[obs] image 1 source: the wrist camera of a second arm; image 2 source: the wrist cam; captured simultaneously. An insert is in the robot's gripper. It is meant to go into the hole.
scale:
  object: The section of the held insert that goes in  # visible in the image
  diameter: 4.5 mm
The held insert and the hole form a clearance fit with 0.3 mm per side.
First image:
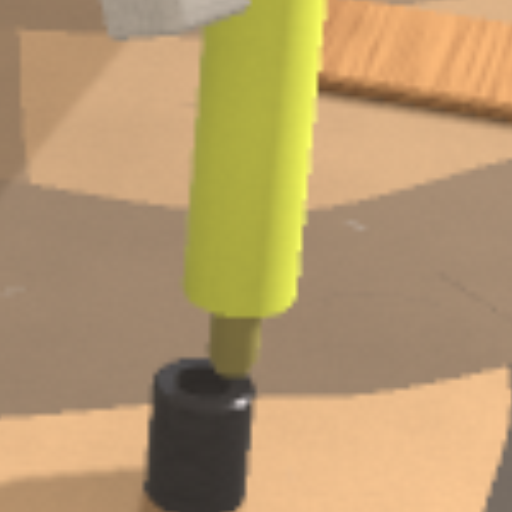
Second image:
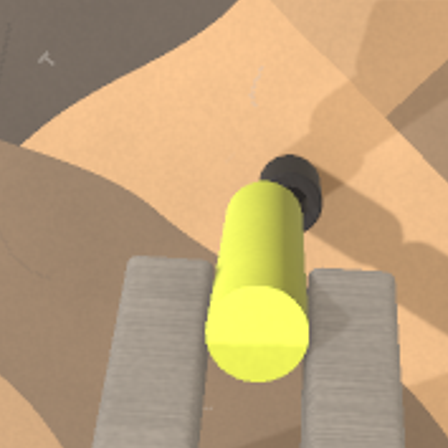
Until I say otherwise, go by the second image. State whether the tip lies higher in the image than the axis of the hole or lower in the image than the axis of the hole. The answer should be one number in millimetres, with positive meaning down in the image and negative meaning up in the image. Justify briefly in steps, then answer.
Tip at (264, 202), hole at (289, 204)
Gap along the axis ≈ 0.2 mm
Pushed straight in, it lands at (264, 202)
Its miss has a component of 2.2 px up in the image
Scale that way ≈ 7.04 px/mm
Offset = 2.2 / 7.04 = 0.3 mm
Final answer: -0.3
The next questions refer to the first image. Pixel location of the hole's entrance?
(204, 381)
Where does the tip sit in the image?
(232, 368)
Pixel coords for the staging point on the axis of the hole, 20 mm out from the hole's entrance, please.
(221, 181)
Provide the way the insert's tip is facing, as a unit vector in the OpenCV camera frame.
[-0.03, 0.89, 0.46]
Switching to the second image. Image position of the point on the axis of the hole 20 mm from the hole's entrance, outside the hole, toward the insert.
(290, 247)
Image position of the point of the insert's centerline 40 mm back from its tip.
(259, 300)
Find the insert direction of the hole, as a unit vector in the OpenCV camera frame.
[0.04, -0.32, 0.95]
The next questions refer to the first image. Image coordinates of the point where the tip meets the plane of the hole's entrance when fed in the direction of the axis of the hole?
(232, 369)
